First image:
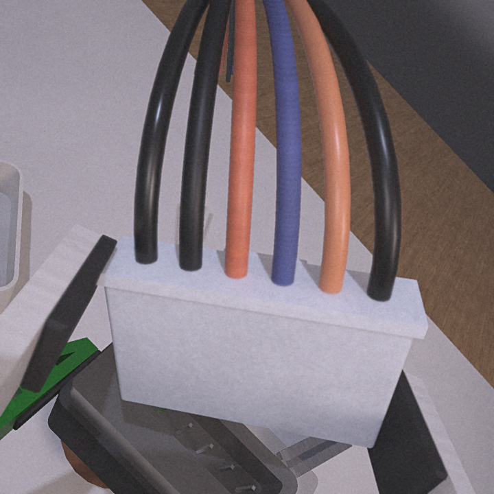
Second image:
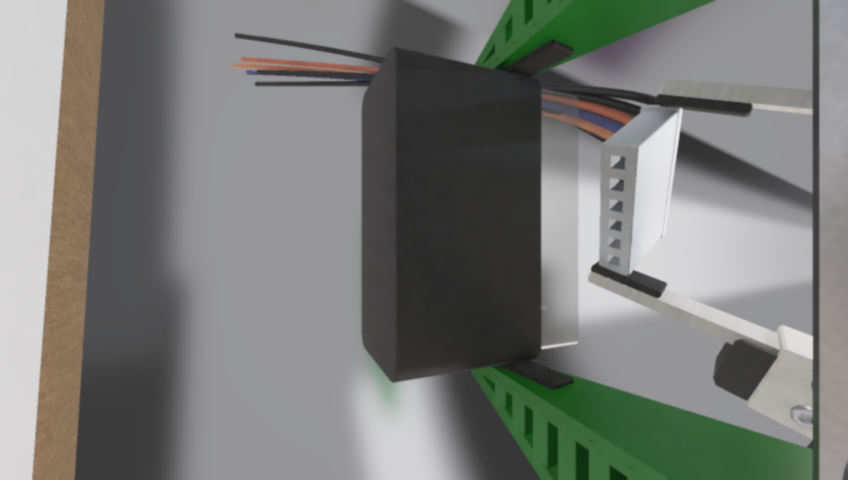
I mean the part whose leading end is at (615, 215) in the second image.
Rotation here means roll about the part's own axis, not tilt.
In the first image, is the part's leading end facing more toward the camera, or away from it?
away
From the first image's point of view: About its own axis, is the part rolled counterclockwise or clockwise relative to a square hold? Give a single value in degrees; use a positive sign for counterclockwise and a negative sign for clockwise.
-8
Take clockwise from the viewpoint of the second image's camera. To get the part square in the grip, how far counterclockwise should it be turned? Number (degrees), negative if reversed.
-8
